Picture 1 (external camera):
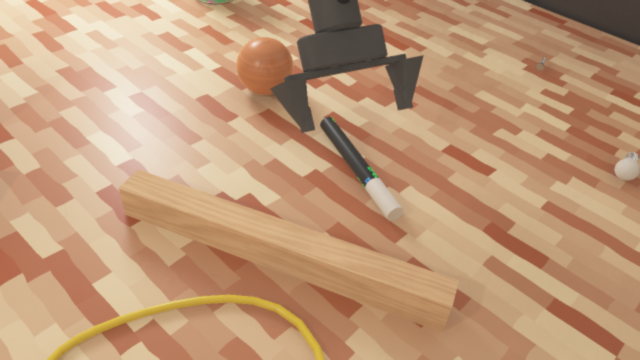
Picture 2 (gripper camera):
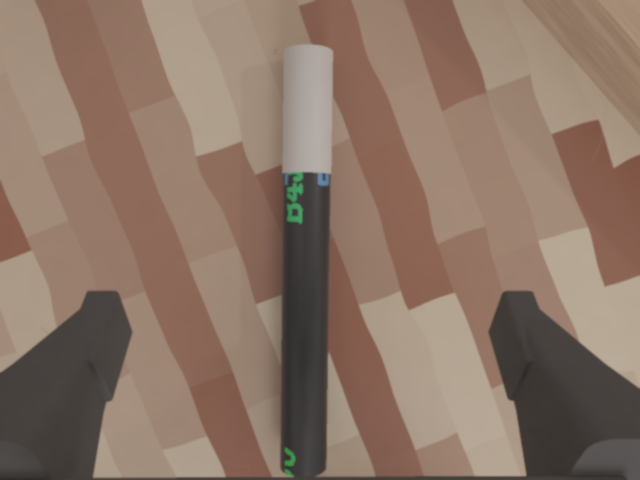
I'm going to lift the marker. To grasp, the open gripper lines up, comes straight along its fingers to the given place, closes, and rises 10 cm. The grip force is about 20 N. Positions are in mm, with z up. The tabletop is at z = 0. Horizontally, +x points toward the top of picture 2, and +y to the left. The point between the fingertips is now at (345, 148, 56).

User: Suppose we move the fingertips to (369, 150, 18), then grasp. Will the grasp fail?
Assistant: Yes

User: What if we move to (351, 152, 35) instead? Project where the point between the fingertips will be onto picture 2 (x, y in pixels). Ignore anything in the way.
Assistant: (298, 276)

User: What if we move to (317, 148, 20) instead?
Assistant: (311, 378)

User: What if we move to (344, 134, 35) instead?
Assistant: (360, 303)

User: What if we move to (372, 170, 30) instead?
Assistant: (236, 204)

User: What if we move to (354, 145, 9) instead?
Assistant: (320, 260)

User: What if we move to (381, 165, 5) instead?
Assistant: (262, 180)
